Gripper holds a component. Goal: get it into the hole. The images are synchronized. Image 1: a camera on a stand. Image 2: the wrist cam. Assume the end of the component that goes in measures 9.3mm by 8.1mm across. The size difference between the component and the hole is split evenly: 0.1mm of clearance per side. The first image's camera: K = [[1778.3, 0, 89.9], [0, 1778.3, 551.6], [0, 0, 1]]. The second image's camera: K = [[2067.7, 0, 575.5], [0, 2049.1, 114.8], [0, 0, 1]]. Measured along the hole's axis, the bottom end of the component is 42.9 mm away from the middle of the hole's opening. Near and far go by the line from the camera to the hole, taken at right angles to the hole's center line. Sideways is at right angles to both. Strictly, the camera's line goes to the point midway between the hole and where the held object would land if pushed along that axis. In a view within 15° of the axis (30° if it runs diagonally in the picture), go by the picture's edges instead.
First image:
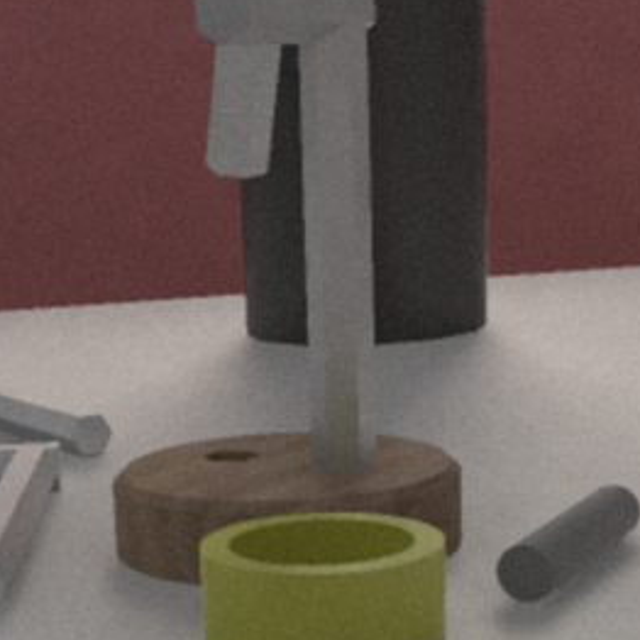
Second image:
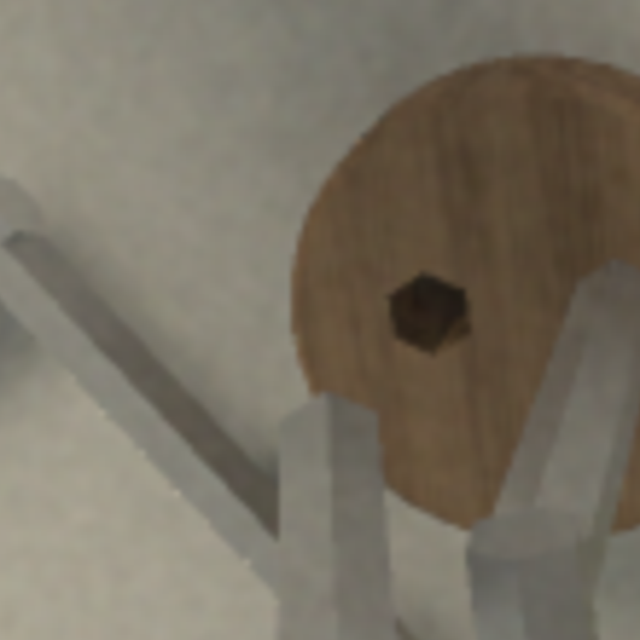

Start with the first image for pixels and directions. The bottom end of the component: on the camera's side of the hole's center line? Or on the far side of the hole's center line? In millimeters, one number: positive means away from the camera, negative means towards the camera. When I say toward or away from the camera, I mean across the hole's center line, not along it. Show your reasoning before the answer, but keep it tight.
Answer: The first image: tip at (236, 170), hole at (232, 456)
The second image: tip at (329, 437), hole at (429, 314)
Let g be the gap along the axis, d the offset away from the first image's camera, and s the offset to the right in the first image
s ≈ 2.4 mm
In the first image it looks 42.7 mm out along the axis: 0.98 g + 0.2 d = 42.7
In the second image it looks -2.2 mm across the axis (right is positive): -0.94 d + 0.35 s = -2.2
Solving: g = 42.9 mm, d = 3.2 mm
Answer: +3.2
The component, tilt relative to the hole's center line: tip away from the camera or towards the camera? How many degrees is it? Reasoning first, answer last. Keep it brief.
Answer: If it were straight, the component would be seen about 87° from end-on
It's seen about 75° from end-on
Its back end leans 87 - 75 = 12° towards the camera, so its tip points away from the camera
Answer: 12° away
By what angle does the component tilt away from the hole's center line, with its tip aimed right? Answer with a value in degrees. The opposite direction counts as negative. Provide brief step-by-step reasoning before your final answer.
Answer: Tip at (236, 170)
10 mm back along its center line: (242, 104)
If it were straight, that would be at (233, 102)
The difference has a component of 9.4 px right
At about 6.78 px/mm, that's 9.4 / 6.78 = 1.4 mm
Its back end leans asin(1.4 / 10) = 8° that way, so its tip points left
Answer: -8
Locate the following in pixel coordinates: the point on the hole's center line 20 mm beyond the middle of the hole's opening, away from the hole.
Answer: (226, 326)
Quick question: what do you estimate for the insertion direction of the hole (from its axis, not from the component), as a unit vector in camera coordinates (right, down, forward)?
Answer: [0.06, 0.97, 0.25]
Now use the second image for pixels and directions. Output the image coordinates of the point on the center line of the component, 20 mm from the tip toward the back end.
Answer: (334, 558)
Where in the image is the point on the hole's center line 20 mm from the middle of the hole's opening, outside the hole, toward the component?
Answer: (390, 384)
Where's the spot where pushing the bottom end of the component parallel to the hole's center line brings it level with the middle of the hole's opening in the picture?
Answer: (425, 277)
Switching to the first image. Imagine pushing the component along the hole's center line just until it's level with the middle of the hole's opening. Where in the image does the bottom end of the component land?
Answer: (247, 451)
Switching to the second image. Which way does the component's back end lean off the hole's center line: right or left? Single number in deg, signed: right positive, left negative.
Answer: +15
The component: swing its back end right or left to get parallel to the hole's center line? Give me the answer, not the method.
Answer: Left
